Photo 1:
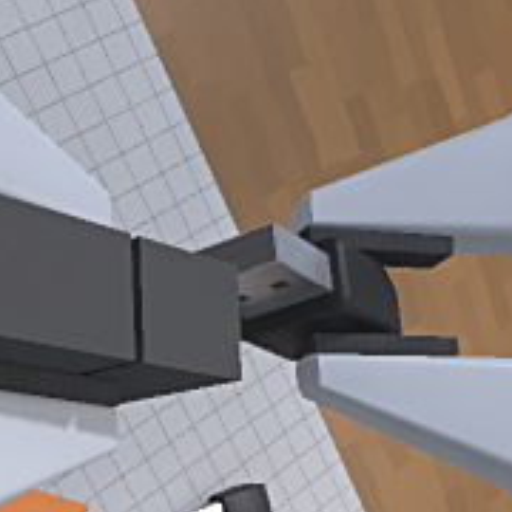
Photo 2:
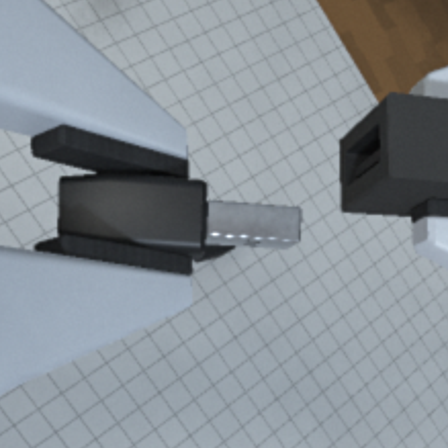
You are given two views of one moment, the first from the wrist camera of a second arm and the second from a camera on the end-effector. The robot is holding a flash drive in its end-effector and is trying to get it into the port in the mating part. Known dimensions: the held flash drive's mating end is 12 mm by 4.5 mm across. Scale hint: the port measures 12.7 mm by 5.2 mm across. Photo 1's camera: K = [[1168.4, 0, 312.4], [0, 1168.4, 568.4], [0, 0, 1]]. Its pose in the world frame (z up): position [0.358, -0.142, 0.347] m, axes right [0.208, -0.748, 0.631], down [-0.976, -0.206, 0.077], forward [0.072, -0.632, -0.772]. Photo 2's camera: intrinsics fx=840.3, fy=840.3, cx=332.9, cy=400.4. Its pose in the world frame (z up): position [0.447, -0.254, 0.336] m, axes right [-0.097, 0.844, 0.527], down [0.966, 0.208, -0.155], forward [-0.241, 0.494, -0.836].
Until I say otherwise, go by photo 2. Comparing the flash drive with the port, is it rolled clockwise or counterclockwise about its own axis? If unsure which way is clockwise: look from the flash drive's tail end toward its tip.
clockwise

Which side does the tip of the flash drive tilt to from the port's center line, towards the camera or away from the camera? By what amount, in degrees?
towards, 9.5°

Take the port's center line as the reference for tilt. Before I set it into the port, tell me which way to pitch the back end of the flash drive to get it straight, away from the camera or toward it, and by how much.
Toward the camera by 9.5°

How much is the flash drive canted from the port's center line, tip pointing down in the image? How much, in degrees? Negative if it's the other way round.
+0.5

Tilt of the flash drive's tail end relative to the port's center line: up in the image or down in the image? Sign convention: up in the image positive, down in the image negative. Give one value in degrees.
+0.5

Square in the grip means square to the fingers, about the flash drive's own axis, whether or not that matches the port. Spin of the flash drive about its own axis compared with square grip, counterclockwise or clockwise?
clockwise

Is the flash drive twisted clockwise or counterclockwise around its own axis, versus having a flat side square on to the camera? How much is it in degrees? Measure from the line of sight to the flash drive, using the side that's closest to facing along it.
counterclockwise, 6.2°

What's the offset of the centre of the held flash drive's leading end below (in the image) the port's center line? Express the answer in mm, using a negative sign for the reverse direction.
+10.3

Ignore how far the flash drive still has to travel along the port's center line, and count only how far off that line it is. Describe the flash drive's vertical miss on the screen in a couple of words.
Too far down
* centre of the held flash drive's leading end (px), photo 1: (228, 257)
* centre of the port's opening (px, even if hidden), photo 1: (173, 339)
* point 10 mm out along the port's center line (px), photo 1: (240, 354)
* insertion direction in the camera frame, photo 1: [-0.62, 0.00, -0.78]
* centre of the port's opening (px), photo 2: (362, 156)
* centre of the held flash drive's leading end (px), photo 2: (294, 229)
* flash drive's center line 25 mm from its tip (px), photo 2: (102, 215)
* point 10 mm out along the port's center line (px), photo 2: (292, 150)
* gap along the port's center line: 9.6 mm
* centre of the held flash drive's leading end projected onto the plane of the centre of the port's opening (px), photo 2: (361, 233)
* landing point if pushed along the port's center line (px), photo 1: (164, 238)
